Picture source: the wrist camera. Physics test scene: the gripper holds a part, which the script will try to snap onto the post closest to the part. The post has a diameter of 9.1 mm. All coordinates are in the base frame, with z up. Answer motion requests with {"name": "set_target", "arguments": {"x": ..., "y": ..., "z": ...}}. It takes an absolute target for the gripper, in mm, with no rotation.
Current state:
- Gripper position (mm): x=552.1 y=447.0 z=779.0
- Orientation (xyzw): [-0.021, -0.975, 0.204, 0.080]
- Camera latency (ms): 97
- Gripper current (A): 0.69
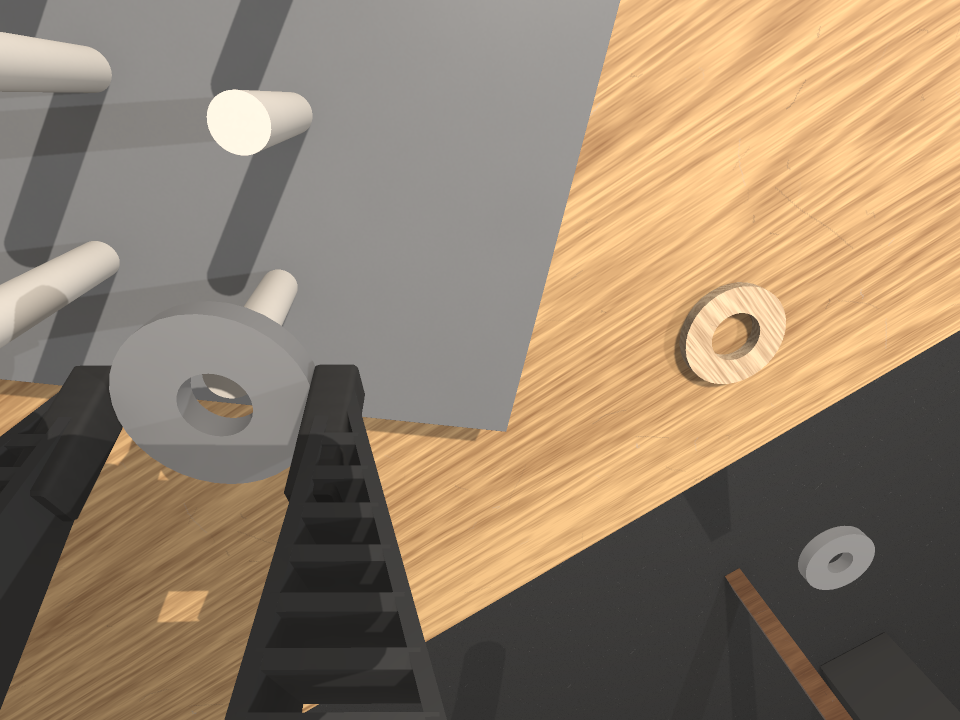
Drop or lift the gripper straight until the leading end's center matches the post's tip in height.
{"name": "set_target", "arguments": {"x": 552.1, "y": 447.0, "z": 776.0}}
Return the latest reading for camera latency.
97 ms
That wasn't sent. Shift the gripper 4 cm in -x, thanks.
{"name": "set_target", "arguments": {"x": 512.1, "y": 447.0, "z": 779.0}}
